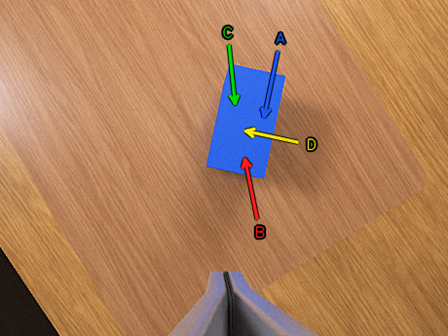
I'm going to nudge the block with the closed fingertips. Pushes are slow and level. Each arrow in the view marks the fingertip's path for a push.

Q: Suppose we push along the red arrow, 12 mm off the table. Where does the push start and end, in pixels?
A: From [257, 218] to [245, 159]

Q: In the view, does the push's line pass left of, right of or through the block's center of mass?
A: Through it

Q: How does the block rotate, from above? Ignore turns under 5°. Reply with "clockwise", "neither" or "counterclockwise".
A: neither
